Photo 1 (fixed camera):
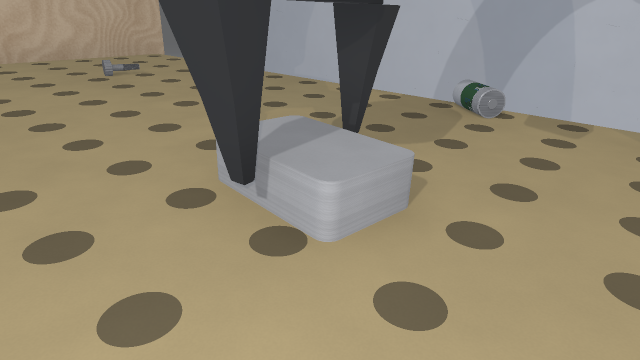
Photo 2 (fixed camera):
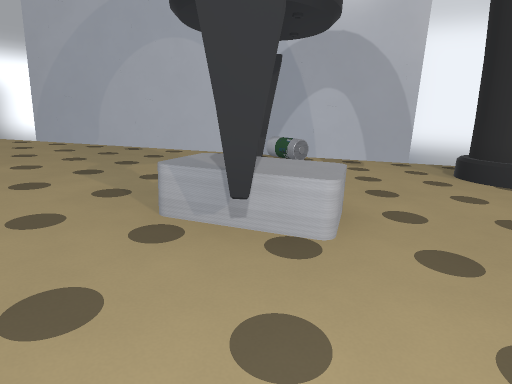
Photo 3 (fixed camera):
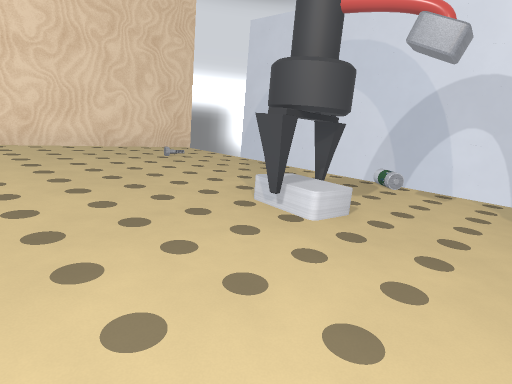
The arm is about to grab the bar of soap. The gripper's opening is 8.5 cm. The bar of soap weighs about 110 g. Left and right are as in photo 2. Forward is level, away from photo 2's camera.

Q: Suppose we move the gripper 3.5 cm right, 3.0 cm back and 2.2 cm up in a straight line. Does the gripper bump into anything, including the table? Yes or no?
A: No
